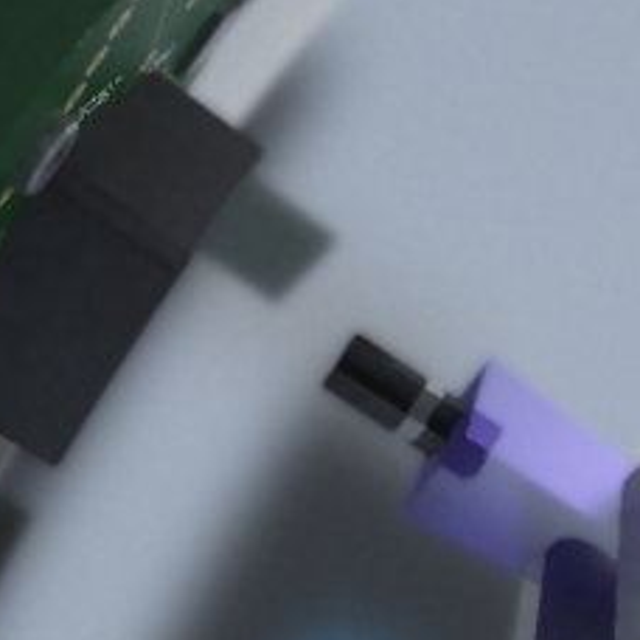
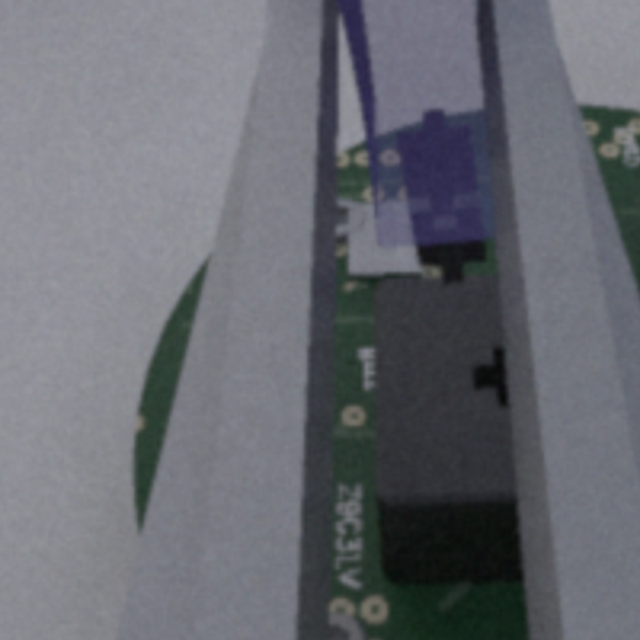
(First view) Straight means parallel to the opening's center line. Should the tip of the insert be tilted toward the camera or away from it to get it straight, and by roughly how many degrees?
Toward the camera, 7°
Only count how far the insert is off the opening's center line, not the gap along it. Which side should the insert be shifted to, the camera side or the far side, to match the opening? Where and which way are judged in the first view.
The far side, 2 mm.
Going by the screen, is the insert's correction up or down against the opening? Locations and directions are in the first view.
The correction is down on the screen.
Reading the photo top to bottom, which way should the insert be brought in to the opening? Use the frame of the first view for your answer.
Toward the bottom
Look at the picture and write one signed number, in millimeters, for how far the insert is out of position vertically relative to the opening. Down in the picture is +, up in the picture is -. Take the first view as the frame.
-4 mm
